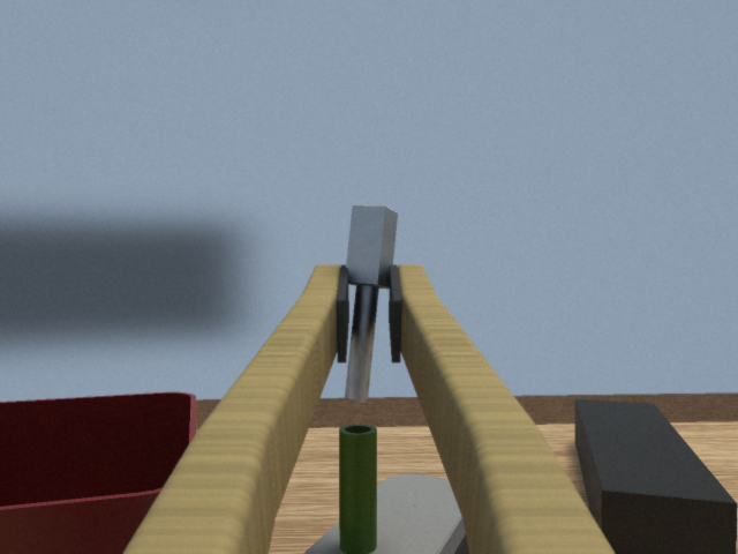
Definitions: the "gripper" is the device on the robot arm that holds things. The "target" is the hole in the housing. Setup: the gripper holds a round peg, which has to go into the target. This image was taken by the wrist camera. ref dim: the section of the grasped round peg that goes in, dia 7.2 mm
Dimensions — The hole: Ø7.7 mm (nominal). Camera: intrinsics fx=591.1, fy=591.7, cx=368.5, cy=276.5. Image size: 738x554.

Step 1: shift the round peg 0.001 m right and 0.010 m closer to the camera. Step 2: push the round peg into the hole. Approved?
Not yet. Swing the round peg's rear end 6° left and 6° closer to the camera, pivoting on its tip. Then make that move, and slide it straight in.
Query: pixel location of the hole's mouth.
(358, 429)
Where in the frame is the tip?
(355, 401)
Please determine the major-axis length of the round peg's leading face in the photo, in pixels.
17 px
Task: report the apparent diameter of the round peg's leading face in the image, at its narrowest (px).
2 px
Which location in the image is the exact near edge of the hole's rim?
(358, 433)
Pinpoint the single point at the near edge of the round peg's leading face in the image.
(356, 402)
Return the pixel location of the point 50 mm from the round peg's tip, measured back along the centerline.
(372, 240)
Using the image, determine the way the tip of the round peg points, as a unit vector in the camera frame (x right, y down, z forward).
[-0.10, 0.99, -0.07]
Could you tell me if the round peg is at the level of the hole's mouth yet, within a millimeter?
no
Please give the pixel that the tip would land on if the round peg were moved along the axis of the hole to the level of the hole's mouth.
(355, 420)
